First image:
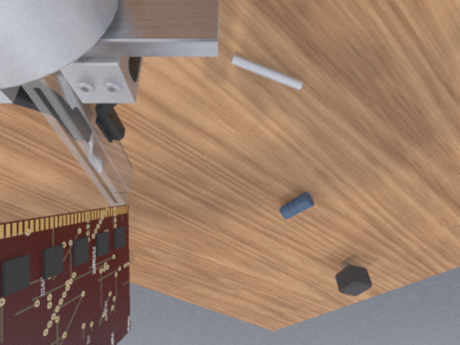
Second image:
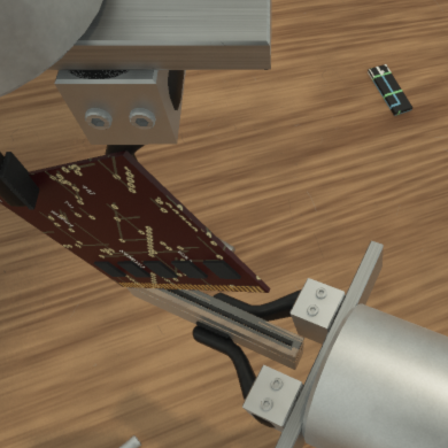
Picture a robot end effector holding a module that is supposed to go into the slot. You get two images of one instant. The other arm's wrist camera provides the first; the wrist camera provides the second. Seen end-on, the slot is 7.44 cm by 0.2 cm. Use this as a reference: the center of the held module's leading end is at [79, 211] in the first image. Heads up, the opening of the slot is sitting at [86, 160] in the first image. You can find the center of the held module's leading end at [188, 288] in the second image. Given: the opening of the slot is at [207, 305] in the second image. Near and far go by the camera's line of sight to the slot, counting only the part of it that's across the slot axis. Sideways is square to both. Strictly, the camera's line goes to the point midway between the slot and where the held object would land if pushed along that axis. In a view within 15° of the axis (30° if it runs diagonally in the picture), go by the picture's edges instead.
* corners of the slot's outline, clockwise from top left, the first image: [35, 91], [41, 91], [117, 202], [113, 202]
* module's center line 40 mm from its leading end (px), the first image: [80, 320]
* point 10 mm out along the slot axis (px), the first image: [79, 180]
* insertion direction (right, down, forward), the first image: [0.00, -0.83, 0.56]
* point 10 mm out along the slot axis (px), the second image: [203, 296]
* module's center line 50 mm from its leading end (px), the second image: [74, 198]
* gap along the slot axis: 22.2 mm
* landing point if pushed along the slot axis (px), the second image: [199, 308]
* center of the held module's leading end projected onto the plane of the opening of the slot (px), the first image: [94, 163]
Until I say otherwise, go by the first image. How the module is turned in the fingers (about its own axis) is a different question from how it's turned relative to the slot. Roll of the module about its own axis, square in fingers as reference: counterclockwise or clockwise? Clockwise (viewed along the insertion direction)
clockwise
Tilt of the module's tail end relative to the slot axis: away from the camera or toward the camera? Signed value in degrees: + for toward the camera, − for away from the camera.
-28
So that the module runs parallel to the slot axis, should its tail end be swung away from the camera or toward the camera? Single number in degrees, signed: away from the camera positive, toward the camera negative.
-28
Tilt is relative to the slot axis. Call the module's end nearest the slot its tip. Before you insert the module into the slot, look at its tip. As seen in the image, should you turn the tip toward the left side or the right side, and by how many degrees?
The right side, 17 degrees
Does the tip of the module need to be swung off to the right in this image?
Yes.
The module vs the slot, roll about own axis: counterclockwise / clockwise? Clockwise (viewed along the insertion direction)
counterclockwise
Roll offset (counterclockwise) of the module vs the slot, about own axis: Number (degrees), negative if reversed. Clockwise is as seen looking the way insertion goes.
8
